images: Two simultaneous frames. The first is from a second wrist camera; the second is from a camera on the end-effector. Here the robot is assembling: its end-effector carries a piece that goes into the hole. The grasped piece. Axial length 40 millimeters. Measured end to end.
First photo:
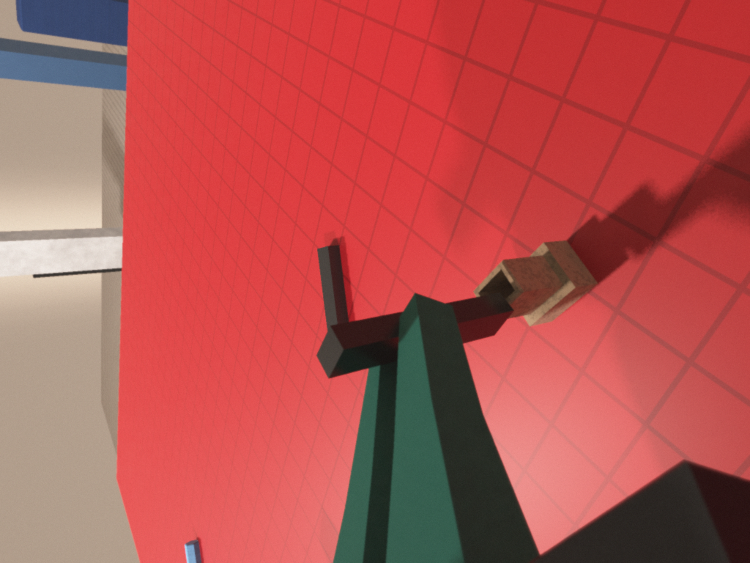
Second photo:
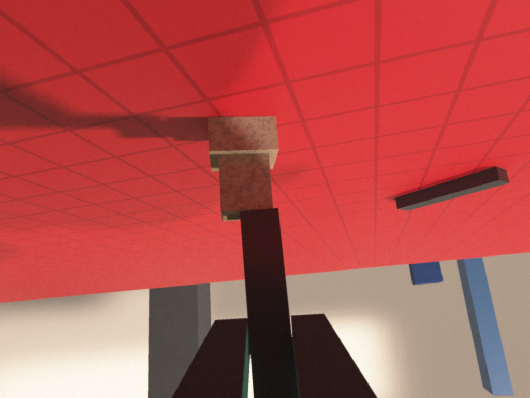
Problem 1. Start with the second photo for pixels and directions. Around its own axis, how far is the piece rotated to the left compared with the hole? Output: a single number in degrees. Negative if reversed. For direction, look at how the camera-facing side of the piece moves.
+7
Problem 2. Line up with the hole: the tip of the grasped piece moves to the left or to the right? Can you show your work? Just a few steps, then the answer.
Tip at [259, 212], hole at [246, 216]
Gap along the axis ≈ 0.3 mm
Pushed straight in, it lands at [259, 211]
Its miss has a component of 13.4 px to the right
Scale that way ≈ 4.62 px/mm
Offset = 13.4 / 4.62 = 2.9 mm
Answer: Left
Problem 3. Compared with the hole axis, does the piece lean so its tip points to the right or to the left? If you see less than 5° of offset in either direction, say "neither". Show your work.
Tip at [259, 212]
30 mm back along its center line: [273, 365]
If it were straight, that would be at [270, 365]
The difference has a component of 3.3 px to the right
At about 5.28 px/mm, that's 3.3 / 5.28 = 0.6 mm
Its rear end leans asin(0.6 / 30) = 1° that way, so its tip points to the left
Answer: neither
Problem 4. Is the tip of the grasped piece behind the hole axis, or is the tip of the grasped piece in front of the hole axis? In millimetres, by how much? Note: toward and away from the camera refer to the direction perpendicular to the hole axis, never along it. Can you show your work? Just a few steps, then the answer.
The second photo: tip at [259, 212], hole at [246, 216]
The first photo: tip at [497, 314], hole at [495, 291]
Let g be the gap along the axis, d the offset away from the second photo's camera, and s the offset to the right in the second photo
s ≈ 2.9 mm
In the second photo it looks -0.6 mm out along the axis: 0.97 g + 0.24 d = -0.6
In the first photo it looks 4.6 mm across the axis (down is positive): -0.84 d + 0.55 s = 4.6
Solving: g = 0.3 mm, d = -3.6 mm
Answer: In front, 3.6 mm
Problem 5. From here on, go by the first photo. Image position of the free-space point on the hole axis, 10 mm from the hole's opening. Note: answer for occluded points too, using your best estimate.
[461, 297]
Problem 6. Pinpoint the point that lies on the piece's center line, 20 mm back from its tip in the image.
[423, 331]
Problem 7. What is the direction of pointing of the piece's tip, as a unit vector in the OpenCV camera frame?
[0.81, -0.12, 0.57]
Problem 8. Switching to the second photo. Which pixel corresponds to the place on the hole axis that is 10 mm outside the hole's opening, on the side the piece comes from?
[249, 261]
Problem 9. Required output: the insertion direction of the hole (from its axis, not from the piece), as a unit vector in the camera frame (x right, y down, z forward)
[-0.07, -0.96, 0.28]
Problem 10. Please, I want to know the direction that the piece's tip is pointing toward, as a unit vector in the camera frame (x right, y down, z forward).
[-0.09, -0.95, 0.29]
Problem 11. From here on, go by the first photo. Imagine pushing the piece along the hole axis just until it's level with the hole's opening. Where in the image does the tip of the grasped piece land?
[497, 314]
